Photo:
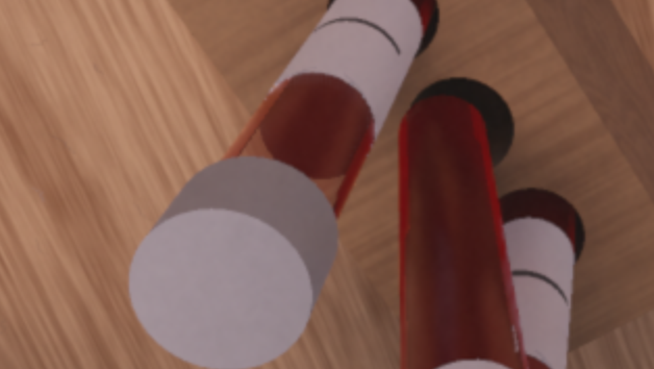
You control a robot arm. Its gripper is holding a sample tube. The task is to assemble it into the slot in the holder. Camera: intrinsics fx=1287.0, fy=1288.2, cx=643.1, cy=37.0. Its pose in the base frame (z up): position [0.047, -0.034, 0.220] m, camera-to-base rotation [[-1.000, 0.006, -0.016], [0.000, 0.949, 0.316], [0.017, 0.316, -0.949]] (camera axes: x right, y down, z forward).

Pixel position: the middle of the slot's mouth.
[460, 127]
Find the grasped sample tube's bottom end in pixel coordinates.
[441, 132]
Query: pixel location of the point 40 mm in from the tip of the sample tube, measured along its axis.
[461, 336]
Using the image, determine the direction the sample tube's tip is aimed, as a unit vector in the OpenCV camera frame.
[-0.18, -0.32, 0.93]
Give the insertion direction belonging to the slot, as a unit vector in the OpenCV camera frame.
[-0.02, -0.32, 0.95]
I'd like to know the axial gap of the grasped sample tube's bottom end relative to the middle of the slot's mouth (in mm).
0.8 mm
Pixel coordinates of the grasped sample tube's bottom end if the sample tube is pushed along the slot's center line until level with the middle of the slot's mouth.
[442, 129]
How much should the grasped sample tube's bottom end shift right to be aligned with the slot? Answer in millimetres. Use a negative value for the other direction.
1.7
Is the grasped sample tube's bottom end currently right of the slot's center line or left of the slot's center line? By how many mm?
left, 1.7 mm
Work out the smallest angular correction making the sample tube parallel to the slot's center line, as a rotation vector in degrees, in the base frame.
[1, 10, 0]
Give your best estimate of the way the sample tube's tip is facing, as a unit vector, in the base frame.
[0.17, -0.01, -0.99]
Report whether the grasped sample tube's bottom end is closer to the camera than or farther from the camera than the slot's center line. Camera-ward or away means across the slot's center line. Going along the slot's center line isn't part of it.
farther
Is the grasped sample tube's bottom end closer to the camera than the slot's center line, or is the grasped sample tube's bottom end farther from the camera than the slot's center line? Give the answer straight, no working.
farther
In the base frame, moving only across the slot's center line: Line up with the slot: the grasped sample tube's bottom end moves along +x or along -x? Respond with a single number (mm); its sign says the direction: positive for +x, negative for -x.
-1.8
